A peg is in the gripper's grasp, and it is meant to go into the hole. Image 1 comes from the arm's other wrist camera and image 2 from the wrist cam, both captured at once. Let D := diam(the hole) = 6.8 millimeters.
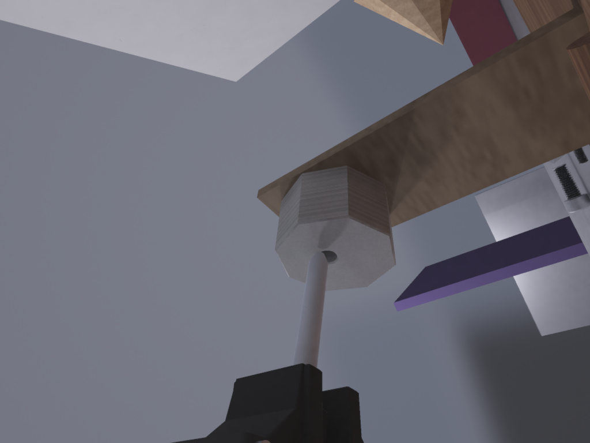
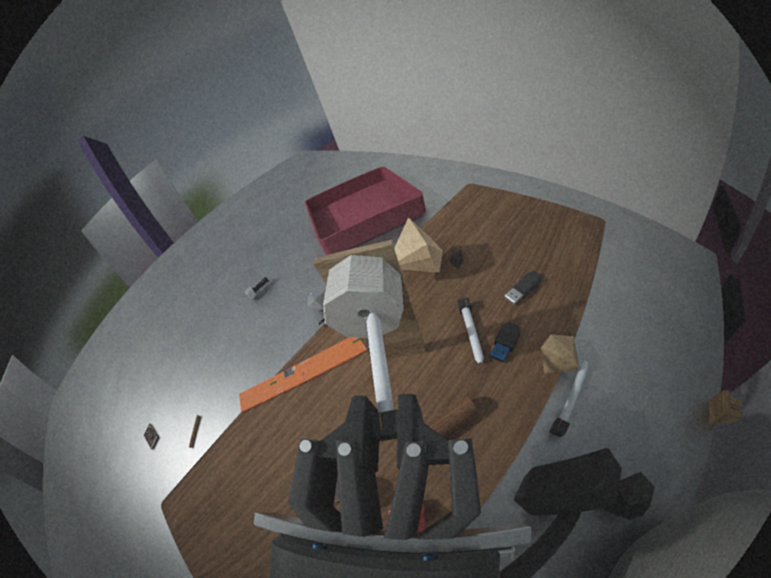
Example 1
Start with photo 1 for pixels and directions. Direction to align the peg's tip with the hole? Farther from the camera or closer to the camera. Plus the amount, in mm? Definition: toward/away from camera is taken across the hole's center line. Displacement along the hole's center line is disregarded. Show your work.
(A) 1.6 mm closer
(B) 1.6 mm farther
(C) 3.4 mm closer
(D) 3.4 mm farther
Photo 1: tip at (319, 255), hole at (327, 257)
Photo 2: tip at (372, 315), hole at (364, 314)
Let g be the gap along the axis, d the offset away from photo 1's camera, and s the offset to the right in photo 1
s ≈ -2.7 mm
In photo 1 it looks -0.7 mm out along the axis: 0.79 g + 0.62 d + 0.01 s = -0.7
In photo 2 it looks 4.0 mm across the axis (right is positive): -0.96 d - 0.29 s = 4.0
Solving: g = 1.8 mm, d = -3.4 mm
=> D
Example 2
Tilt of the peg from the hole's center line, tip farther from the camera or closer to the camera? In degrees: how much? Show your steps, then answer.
Tip at (319, 255)
30 mm back along its center line: (309, 330)
If it were straight, that would be at (316, 336)
The difference has a component of 4.8 px closer to the camera
At about 1.67 px/mm, that's 4.8 / 1.67 = 2.9 mm
Its rear end leans asin(2.9 / 30) = 6° that way, so its tip points farther from the camera
=> 6° farther
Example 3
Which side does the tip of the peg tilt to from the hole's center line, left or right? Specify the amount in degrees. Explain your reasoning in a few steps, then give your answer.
Tip at (319, 255)
30 mm back along its center line: (309, 330)
If it were straight, that would be at (316, 336)
The difference has a component of 6.9 px left
At about 3.46 px/mm, that's 6.9 / 3.46 = 2.0 mm
Its rear end leans asin(2.0 / 30) = 4° that way, so its tip points right
=> 4° right
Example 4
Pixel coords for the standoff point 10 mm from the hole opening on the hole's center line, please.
(326, 281)
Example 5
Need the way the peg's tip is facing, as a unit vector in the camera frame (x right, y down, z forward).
[0.14, -0.65, 0.74]
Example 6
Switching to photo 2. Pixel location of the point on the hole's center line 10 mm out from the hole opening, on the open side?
(364, 330)
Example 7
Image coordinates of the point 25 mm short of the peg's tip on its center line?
(378, 358)
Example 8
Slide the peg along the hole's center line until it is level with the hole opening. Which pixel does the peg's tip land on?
(372, 312)
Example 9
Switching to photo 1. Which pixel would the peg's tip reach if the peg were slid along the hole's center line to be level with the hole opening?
(319, 251)
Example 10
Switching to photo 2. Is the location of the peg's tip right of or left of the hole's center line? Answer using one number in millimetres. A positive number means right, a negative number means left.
4.0
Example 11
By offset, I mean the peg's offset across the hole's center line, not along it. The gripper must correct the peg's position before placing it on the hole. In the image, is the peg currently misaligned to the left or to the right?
To the right
